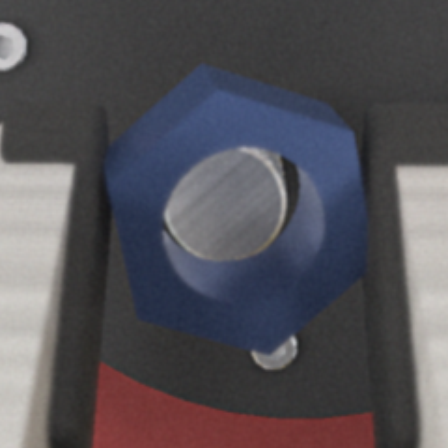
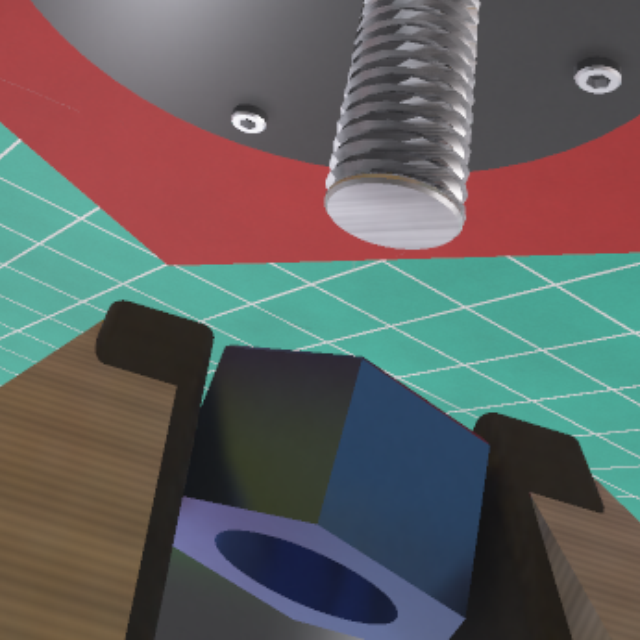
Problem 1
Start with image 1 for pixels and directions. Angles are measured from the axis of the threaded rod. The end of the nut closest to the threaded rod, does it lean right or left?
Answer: It leans left.

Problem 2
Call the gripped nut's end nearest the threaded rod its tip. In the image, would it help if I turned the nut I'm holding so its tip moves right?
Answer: Yes

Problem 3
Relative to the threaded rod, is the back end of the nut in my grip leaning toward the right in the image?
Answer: Yes

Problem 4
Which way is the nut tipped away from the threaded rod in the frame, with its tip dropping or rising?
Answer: rising

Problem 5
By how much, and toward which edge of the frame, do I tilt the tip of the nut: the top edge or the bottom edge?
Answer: 5° toward the bottom edge

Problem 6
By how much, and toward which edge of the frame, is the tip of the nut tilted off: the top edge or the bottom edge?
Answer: 5° toward the top edge

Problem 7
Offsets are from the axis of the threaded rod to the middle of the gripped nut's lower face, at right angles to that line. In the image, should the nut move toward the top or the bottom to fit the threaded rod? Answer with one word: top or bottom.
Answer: bottom

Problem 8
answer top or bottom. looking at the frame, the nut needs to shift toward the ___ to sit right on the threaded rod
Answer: bottom

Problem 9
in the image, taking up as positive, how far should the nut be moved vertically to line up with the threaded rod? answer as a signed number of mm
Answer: -3.6 mm
